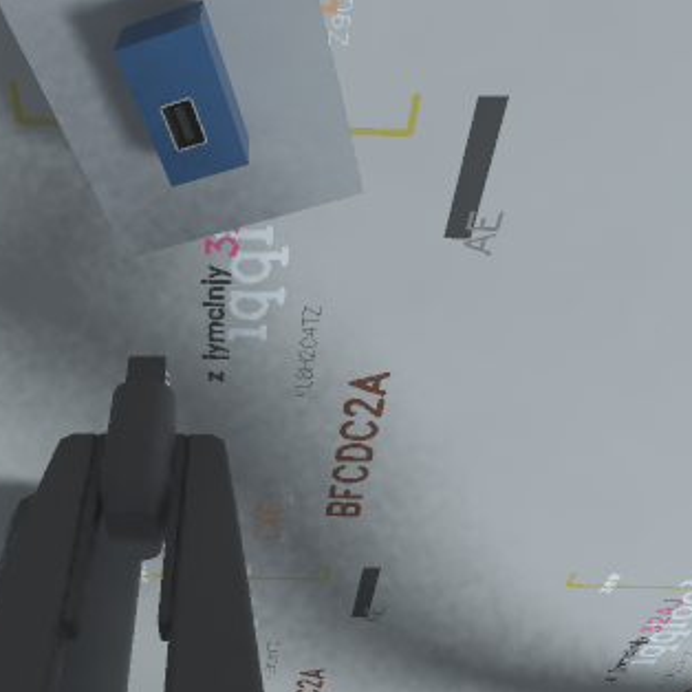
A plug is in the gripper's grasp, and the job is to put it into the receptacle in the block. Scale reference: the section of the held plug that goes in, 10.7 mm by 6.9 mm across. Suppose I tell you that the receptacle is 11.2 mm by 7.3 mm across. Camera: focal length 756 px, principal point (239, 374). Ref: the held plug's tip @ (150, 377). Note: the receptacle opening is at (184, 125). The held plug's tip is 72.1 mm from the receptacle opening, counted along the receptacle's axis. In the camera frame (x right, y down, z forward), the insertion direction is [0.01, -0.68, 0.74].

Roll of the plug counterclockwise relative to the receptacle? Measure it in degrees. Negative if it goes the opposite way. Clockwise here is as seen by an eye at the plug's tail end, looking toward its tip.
-18.1

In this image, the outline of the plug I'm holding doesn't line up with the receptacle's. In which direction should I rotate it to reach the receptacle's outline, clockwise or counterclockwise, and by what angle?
Counterclockwise, 18.1°.

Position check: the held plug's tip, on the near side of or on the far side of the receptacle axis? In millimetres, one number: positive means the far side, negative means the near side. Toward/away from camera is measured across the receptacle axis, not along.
16.6

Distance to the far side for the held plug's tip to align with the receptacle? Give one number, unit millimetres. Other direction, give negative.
-16.6

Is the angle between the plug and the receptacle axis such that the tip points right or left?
left

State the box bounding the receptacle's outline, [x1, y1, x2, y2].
[161, 98, 206, 150]

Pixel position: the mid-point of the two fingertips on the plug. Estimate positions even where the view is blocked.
(144, 442)

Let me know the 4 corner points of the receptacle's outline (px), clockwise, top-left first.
(161, 108), (190, 98), (206, 141), (178, 150)

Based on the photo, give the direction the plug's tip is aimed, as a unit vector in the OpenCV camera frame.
[-0.02, -0.68, 0.74]

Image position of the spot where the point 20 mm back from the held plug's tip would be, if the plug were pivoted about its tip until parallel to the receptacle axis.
(138, 458)

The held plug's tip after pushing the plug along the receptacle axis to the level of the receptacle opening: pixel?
(177, 186)

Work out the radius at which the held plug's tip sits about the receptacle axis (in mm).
16.6
